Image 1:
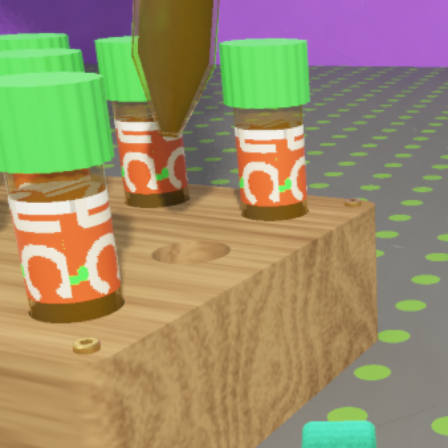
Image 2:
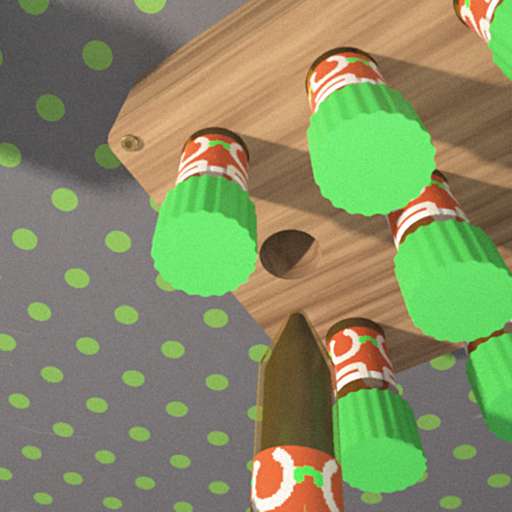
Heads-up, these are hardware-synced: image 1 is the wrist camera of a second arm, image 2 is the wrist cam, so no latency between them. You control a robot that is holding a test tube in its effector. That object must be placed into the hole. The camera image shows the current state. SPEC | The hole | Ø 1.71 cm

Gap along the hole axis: 25.5 mm
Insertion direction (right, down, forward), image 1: [0.01, 0.91, 0.41]
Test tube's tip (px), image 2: [297, 314]
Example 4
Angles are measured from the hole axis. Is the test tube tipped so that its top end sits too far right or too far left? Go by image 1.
right
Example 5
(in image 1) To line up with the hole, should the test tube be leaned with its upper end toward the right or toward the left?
Its upper end should be leaned toward the left.
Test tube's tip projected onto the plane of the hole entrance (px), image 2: [291, 249]
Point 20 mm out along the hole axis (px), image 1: [181, 160]
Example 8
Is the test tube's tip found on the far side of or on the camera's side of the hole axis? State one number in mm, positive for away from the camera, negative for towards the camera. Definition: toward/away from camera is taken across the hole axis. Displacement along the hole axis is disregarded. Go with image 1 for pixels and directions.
-0.5
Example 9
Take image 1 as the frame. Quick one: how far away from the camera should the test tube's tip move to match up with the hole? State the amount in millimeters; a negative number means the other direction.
0.5
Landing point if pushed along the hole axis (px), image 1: [183, 253]
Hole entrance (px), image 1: [191, 252]
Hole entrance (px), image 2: [290, 255]
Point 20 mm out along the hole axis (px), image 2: [295, 304]
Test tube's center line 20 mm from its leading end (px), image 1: [175, 34]
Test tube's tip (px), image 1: [169, 135]
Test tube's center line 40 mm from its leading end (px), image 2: [297, 490]
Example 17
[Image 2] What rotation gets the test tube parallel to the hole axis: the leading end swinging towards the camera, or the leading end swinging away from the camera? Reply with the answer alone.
Away
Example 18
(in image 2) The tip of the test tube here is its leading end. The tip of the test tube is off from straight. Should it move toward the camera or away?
away
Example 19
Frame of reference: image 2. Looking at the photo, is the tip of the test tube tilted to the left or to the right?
To the right.
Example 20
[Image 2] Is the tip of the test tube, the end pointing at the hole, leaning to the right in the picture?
Yes
